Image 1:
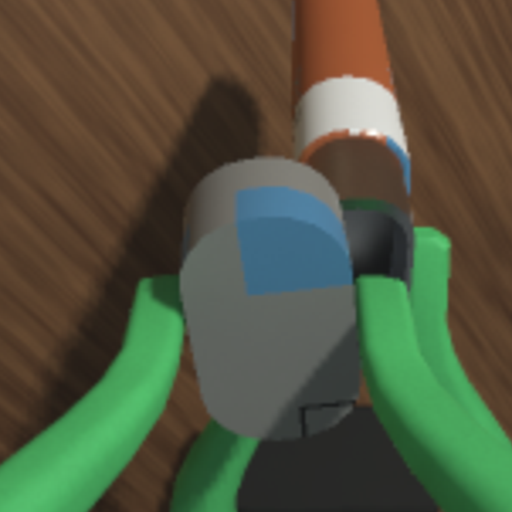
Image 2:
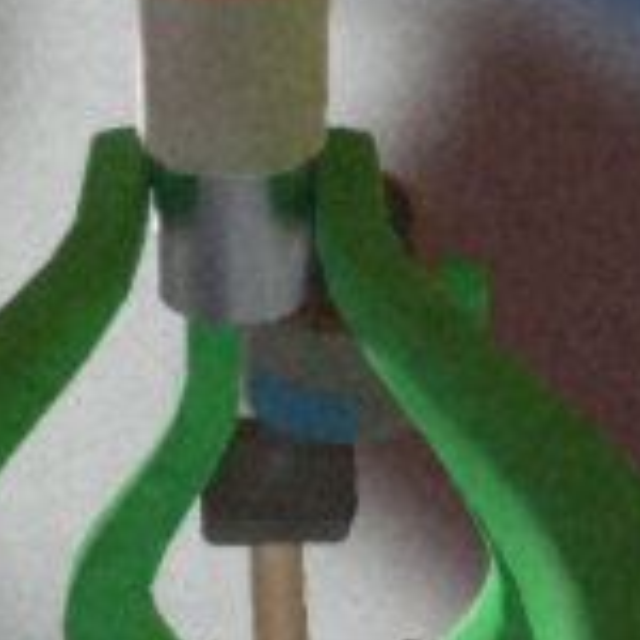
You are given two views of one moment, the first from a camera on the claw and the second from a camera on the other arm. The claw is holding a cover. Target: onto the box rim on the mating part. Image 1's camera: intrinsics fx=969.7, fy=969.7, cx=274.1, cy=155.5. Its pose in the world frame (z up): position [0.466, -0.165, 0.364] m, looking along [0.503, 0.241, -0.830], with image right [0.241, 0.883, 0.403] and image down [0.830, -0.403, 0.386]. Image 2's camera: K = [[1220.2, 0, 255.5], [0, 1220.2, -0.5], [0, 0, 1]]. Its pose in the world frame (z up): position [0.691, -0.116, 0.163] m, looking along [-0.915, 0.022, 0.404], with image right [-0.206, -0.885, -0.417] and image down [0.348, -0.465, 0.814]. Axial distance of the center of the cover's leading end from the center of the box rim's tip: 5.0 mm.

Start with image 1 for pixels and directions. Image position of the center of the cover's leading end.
(270, 270)
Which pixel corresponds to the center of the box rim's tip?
(356, 288)
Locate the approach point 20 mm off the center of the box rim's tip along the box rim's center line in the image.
(364, 376)
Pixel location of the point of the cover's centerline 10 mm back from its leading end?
(272, 313)
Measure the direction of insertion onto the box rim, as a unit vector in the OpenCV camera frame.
[0.01, -0.52, 0.85]
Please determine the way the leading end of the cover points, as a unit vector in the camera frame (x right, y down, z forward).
[-0.04, -0.52, 0.85]
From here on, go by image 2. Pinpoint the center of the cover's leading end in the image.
(340, 237)
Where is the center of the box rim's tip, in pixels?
(233, 236)
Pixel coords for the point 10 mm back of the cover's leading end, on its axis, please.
(334, 302)
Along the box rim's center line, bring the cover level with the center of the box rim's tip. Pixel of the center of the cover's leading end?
(341, 202)
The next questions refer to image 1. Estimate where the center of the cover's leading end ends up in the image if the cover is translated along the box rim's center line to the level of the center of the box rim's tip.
(270, 251)
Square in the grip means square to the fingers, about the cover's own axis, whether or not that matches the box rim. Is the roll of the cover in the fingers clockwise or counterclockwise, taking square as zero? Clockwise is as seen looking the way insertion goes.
counterclockwise
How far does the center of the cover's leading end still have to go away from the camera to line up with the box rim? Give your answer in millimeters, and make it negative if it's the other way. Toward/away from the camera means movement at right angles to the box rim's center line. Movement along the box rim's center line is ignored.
8
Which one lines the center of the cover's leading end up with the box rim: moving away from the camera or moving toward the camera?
away
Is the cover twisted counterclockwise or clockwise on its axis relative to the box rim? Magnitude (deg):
counterclockwise, 5.9°
